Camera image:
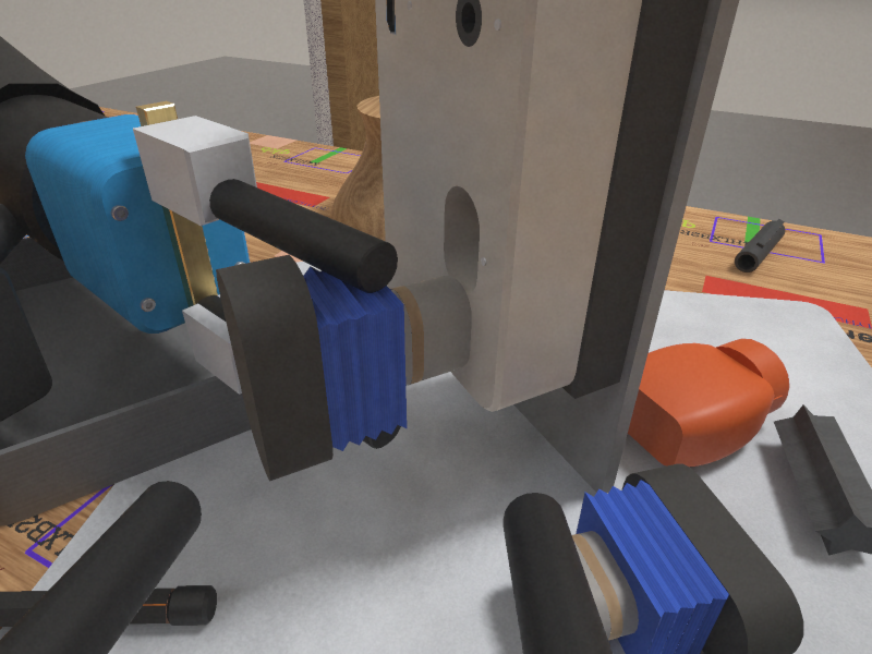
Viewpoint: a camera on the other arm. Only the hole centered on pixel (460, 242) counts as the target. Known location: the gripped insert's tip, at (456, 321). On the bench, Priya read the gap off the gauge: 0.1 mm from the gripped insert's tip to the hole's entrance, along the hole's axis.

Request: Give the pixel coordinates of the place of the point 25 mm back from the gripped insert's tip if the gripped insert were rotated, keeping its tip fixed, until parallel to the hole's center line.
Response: (374, 345)
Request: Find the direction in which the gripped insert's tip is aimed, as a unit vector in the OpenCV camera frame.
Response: [0.89, -0.25, 0.39]
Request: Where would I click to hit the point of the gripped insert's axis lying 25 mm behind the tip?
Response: (374, 345)
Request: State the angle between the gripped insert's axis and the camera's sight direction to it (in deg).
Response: 65
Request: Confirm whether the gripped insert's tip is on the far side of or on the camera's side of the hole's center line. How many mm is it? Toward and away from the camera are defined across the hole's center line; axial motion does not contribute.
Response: 14.2 mm to the far side
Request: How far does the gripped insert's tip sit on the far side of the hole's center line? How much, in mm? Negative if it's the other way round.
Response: 14.2
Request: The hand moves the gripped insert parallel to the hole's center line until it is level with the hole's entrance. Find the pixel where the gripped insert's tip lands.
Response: (456, 321)
